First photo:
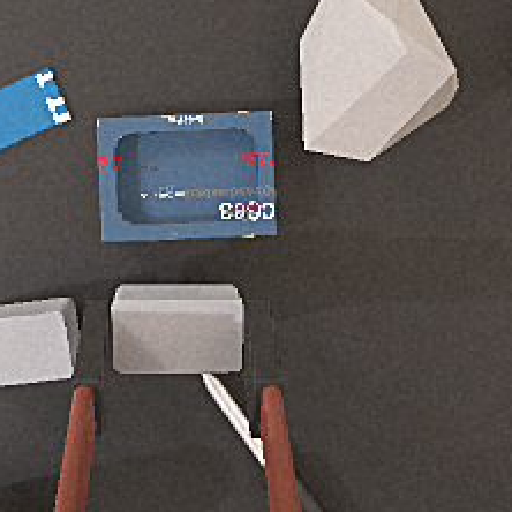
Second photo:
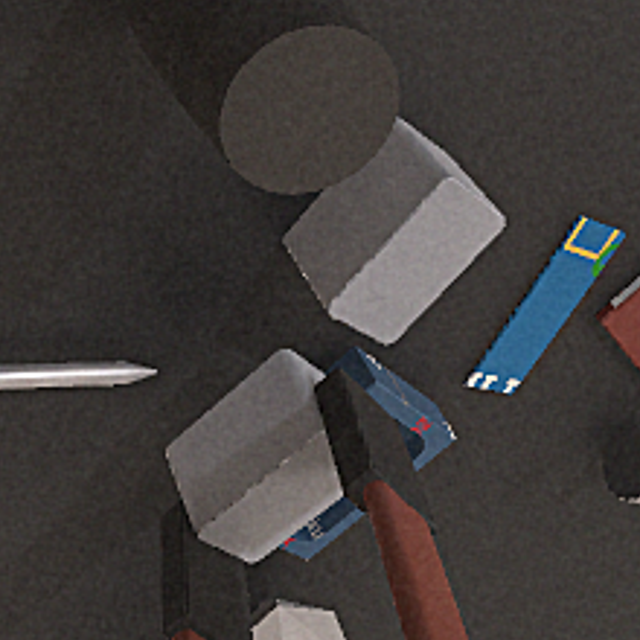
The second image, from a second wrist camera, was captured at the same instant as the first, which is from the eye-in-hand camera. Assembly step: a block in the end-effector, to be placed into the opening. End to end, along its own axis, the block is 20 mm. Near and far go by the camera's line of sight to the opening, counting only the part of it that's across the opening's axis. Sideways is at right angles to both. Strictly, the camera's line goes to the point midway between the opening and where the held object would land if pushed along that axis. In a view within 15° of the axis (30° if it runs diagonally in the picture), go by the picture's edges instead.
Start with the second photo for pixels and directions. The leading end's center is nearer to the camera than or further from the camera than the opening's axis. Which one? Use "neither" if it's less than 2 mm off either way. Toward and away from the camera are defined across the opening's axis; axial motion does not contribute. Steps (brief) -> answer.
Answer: Leading end at (250, 417), opening at (340, 479)
Gap along the axis ≈ 3.2 mm
Pushed straight in, it lands at (244, 405)
Its miss has a component of 108.5 px nearer to the camera
Scale that way ≈ 3.18 px/mm
Offset = 108.5 / 3.18 = 34.1 mm
Answer: Nearer
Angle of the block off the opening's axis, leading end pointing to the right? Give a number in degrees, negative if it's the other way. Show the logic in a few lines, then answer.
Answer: Leading end at (250, 417)
20 mm back along its center line: (288, 500)
If it were straight, that would be at (289, 500)
The difference has a component of 1.0 px to the left
At about 5.95 px/mm, that's 1.0 / 5.95 = 0.2 mm
Its rear end leans asin(0.2 / 20) = 1° that way, so its leading end points to the right
Answer: +1
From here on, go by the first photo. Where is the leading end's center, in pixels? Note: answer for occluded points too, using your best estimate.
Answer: (176, 318)
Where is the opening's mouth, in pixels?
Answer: (186, 176)
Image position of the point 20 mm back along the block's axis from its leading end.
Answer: (177, 337)
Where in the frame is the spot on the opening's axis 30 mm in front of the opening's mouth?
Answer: (189, 182)
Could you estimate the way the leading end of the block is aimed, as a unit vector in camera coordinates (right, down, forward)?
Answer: [-0.01, 0.01, 1.00]
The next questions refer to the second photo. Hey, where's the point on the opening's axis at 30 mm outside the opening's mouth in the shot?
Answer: (397, 594)
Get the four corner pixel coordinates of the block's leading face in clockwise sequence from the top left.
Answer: (160, 451), (283, 343), (339, 385), (220, 483)
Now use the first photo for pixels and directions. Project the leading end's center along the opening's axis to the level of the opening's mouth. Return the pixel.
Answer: (176, 315)
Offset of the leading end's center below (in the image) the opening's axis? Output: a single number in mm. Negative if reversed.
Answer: +35.5
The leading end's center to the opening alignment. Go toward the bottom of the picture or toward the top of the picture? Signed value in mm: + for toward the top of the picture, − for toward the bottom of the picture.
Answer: +35.5
